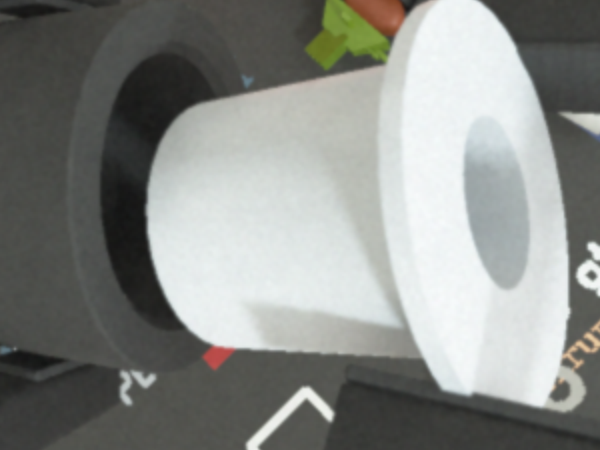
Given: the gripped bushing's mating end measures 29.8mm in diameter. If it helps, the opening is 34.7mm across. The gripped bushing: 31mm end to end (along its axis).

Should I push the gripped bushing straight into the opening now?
No. Tilt the gripped bushing's tail end 6.1 deg toward the bottom of the picture and 9.2 deg to the far side, pivoting on its leading end. Shift the gripped bushing 4 mm toward the top of the picture. Then slide it straight in.
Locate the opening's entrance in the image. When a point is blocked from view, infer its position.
(182, 184)
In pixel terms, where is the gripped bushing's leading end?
(227, 221)
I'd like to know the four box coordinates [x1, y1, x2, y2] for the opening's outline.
[106, 52, 241, 319]
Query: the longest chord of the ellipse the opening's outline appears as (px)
267
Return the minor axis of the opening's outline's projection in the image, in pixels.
134
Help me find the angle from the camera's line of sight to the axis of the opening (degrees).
60.4
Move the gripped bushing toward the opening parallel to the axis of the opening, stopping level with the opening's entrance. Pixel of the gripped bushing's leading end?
(175, 219)
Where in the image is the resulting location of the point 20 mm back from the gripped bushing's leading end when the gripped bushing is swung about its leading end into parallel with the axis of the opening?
(396, 230)
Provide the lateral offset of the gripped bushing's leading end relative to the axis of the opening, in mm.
5
